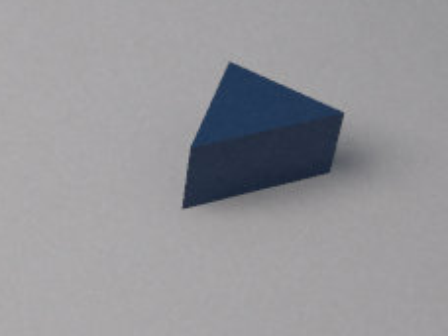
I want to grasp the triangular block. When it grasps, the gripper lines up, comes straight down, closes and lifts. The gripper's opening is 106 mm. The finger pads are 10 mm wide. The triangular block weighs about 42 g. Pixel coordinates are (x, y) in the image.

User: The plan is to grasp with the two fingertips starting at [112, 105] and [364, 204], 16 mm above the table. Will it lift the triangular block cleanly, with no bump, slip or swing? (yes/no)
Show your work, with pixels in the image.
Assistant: Way in: clear.
The fingers overlap it by 12 mm from their tips.
Width at the pads: 25 mm
Once gripped, the pads press on it about 25° from head-on.
Weight: about 42 g
Center of mass: [249, 135], 17 mm horizontally from the middle of where it's gripped
The pads can hold that.
Answer: yes
